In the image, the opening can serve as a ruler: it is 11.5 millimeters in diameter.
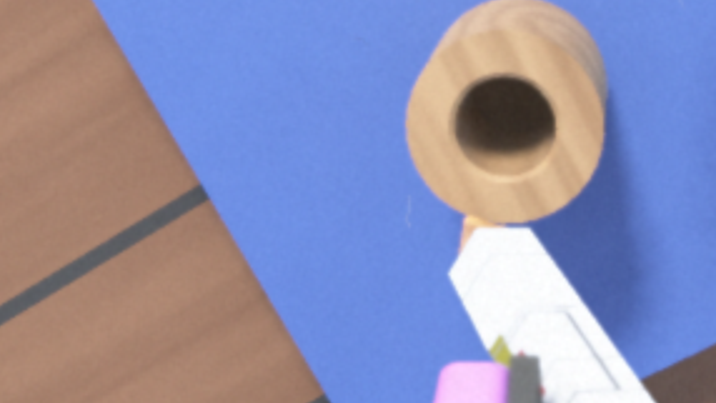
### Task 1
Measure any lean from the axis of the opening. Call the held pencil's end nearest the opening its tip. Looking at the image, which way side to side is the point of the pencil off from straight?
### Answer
Left

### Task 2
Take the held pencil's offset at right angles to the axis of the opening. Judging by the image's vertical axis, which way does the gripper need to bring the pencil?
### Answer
Up

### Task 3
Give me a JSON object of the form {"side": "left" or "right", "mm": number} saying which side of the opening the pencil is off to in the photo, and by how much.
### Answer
{"side": "left", "mm": 4}
